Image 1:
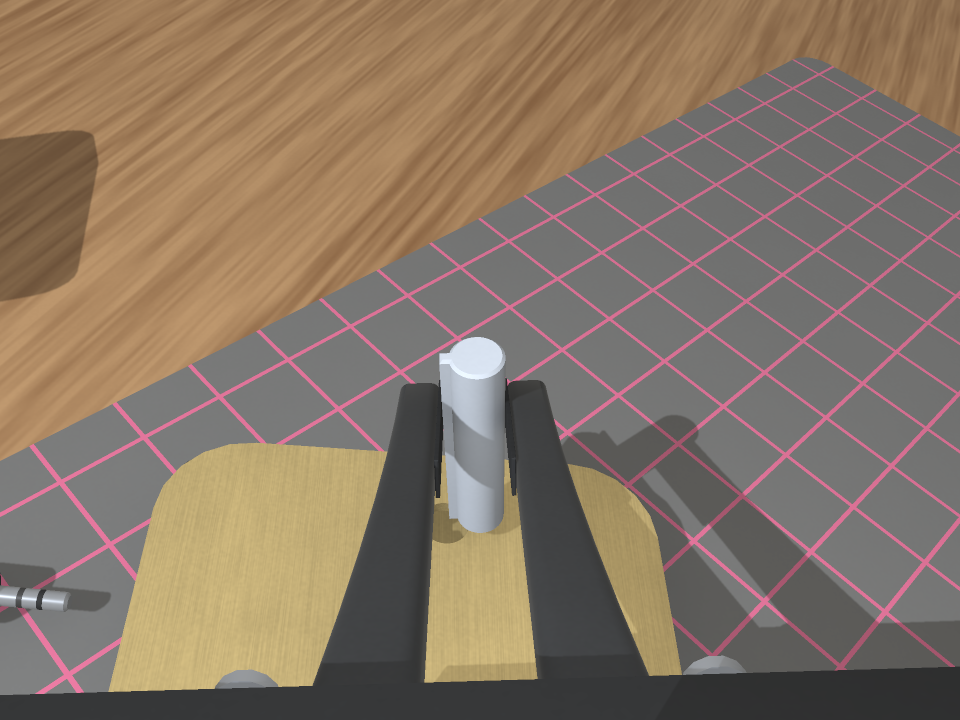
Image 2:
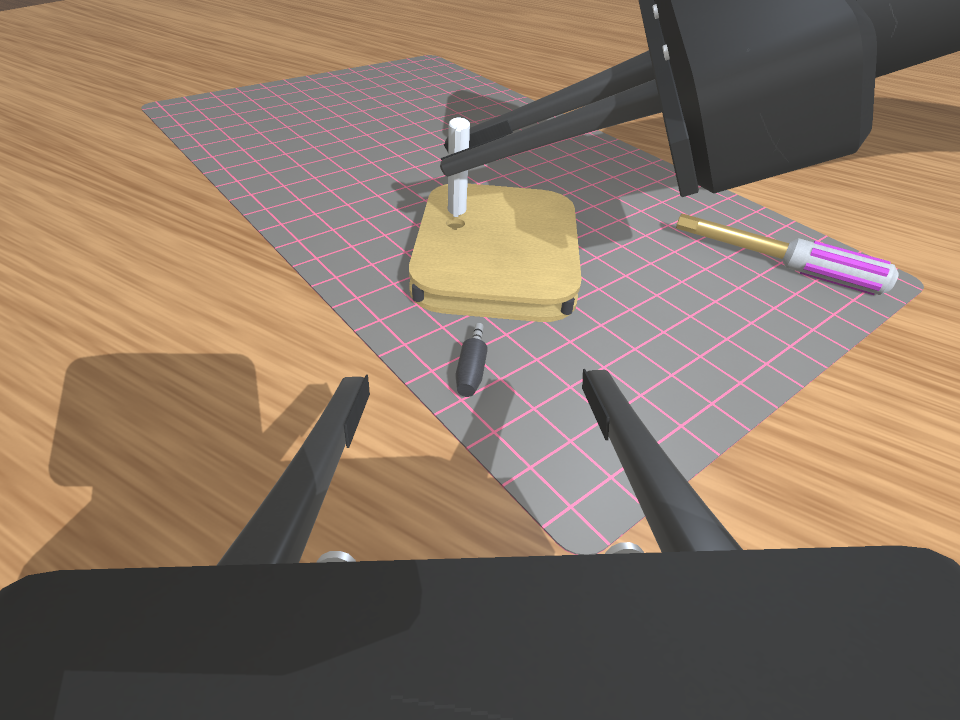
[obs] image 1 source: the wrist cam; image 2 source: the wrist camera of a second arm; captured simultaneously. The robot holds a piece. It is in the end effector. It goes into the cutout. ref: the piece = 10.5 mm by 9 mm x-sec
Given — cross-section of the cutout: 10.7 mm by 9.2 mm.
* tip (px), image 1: (480, 514)
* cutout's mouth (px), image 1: (445, 522)
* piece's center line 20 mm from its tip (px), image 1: (479, 452)
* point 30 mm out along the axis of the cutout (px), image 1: (466, 426)
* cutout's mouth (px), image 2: (455, 223)
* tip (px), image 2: (456, 209)
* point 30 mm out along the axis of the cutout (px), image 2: (457, 163)
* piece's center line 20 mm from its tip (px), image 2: (457, 174)
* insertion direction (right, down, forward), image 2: [-0.05, 0.73, 0.68]
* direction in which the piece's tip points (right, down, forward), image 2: [-0.05, 0.62, 0.79]
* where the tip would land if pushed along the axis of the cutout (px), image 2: (456, 216)
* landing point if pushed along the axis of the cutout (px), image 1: (477, 524)
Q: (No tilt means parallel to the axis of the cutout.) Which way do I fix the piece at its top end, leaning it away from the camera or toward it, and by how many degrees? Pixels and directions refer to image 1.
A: Away from the camera, 2.6°
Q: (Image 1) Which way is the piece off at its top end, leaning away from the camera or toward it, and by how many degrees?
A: Toward the camera, 2.6°
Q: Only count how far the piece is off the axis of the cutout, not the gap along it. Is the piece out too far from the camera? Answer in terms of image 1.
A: Yes
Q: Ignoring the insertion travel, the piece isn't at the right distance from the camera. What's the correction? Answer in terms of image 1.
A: Bring it closer to the camera.
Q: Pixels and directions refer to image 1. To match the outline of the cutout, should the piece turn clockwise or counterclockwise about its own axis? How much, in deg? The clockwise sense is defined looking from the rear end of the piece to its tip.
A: 0.0°
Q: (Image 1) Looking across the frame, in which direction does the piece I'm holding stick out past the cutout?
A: To the right.
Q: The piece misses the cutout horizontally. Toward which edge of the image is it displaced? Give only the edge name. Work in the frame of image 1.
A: right
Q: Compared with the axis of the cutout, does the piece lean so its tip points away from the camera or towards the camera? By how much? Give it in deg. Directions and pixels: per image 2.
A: 9.2° away
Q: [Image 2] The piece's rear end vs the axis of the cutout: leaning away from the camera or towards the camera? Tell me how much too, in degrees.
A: 9.2° towards
